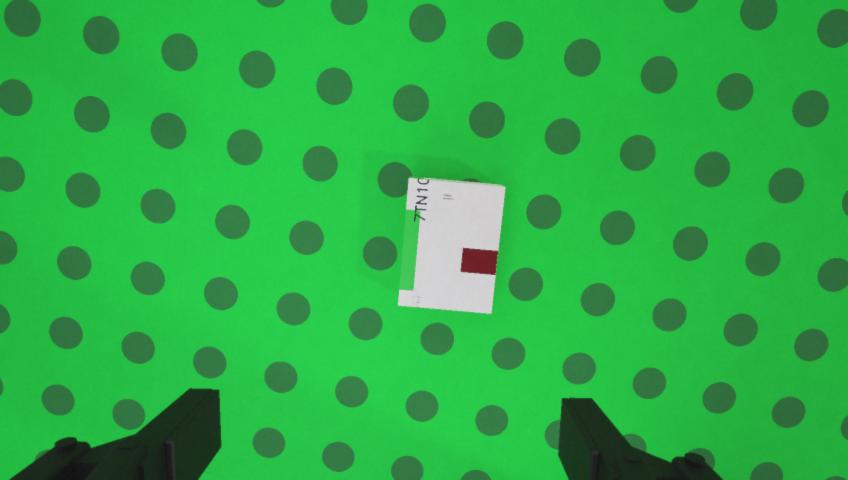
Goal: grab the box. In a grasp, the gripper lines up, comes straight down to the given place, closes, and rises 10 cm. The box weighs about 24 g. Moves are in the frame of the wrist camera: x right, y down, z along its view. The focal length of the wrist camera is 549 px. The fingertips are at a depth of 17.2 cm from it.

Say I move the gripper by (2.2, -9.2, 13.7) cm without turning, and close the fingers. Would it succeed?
Yes.

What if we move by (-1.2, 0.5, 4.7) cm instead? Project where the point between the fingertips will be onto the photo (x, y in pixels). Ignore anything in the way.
(367, 395)

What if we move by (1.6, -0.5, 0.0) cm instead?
(441, 405)

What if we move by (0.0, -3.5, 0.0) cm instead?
(390, 310)

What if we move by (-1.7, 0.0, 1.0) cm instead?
(341, 412)
